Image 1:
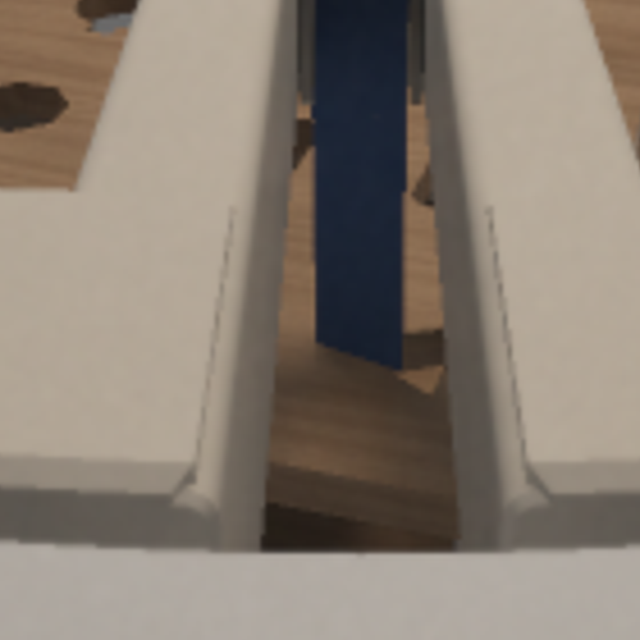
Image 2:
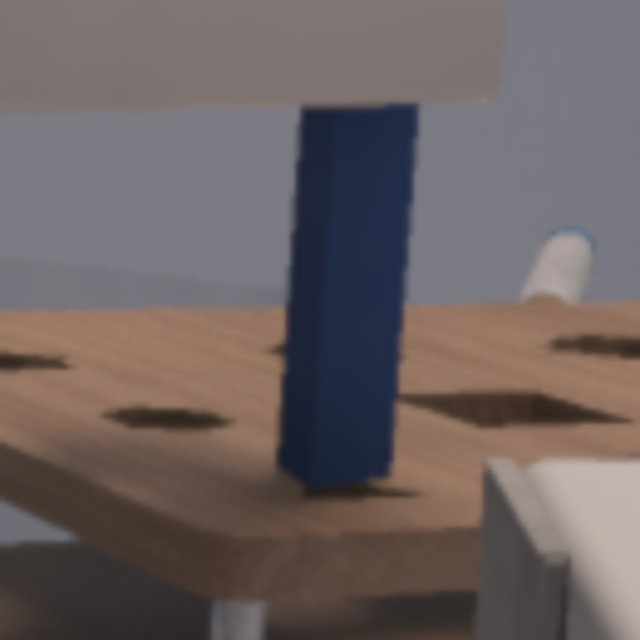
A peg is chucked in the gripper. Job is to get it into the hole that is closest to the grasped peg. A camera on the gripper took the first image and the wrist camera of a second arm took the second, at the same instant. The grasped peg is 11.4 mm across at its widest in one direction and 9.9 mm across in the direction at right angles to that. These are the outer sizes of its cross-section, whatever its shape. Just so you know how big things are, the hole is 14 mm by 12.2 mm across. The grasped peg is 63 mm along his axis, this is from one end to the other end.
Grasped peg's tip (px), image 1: (372, 343)
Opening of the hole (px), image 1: (412, 352)
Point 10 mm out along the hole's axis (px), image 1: (413, 280)
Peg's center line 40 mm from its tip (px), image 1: (374, 28)
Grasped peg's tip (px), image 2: (325, 477)
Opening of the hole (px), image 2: (349, 488)
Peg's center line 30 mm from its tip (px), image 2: (348, 163)
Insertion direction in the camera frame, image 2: [-0.05, 0.98, 0.20]
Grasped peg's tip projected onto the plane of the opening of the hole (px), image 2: (325, 478)
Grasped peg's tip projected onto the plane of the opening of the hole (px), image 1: (372, 344)
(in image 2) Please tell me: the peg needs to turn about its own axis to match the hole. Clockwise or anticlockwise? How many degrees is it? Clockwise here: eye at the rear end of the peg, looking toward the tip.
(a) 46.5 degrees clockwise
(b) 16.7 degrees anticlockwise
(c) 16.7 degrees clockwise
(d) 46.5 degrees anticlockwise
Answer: c
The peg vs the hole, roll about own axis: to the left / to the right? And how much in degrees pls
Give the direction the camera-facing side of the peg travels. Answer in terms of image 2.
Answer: Right, 16.7 degrees
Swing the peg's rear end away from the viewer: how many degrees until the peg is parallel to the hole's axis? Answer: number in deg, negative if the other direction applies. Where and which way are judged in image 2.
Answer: 0.0
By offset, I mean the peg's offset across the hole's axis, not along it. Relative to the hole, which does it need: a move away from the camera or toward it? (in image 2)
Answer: toward
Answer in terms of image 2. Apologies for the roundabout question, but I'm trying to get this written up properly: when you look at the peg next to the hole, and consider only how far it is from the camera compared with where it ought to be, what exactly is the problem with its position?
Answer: It's too far from the camera
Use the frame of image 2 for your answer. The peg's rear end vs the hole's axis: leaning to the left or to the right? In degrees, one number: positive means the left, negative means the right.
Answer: 0.0
